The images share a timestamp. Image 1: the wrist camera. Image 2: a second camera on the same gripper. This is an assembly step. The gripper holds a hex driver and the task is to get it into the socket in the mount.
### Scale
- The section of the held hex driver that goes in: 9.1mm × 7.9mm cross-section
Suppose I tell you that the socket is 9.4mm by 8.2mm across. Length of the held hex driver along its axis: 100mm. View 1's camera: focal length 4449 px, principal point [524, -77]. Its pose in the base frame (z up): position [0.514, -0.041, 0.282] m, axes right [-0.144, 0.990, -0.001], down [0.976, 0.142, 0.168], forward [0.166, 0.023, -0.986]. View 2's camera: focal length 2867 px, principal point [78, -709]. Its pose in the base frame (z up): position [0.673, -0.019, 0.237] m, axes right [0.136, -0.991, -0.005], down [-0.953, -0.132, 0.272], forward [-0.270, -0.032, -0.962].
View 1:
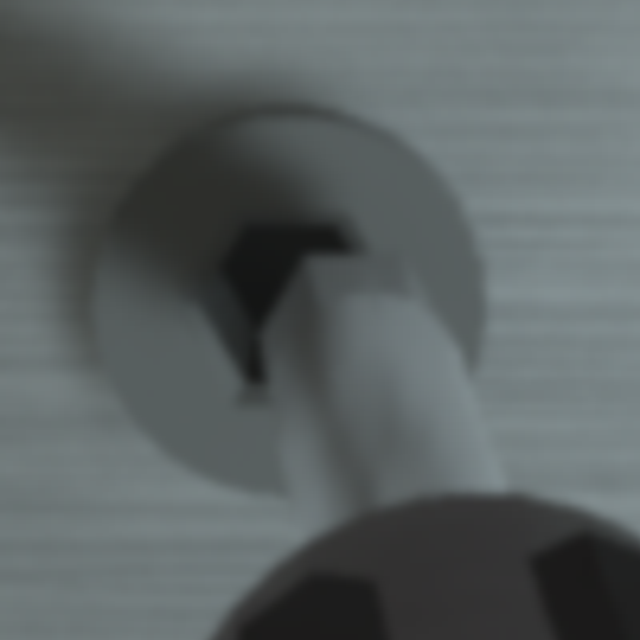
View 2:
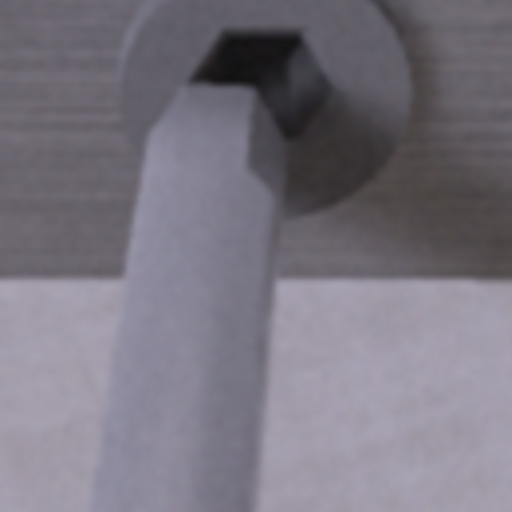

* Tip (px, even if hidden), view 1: [352, 330]
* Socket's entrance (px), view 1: [289, 309]
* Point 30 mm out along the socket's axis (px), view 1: [253, 484]
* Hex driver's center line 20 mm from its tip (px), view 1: [384, 451]
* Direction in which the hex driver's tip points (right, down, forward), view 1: [-0.11, -0.18, 0.98]
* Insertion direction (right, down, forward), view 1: [0.00, -0.17, 0.99]
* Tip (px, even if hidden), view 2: [218, 135]
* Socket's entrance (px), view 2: [265, 94]
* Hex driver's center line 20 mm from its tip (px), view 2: [196, 319]
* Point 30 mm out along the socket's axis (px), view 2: [295, 378]
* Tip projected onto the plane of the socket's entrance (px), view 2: [215, 96]
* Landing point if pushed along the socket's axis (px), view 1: [356, 306]
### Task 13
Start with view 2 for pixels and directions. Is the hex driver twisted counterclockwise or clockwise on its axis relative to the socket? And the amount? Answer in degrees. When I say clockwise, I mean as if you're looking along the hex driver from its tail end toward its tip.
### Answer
0°
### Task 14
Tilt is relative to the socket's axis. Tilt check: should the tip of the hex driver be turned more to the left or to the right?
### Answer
left
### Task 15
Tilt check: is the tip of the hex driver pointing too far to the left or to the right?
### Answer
right
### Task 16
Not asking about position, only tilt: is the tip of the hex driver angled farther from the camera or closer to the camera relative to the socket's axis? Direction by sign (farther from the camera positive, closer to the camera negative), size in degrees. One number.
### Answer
1
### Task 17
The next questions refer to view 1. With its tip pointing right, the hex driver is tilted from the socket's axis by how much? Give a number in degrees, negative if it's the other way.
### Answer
-6
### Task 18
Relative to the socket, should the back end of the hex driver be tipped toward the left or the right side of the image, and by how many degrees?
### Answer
Toward the left side, 6 degrees
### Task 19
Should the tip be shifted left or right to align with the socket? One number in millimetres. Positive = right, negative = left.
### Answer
-3.3
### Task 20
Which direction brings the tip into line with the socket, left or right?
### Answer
Left
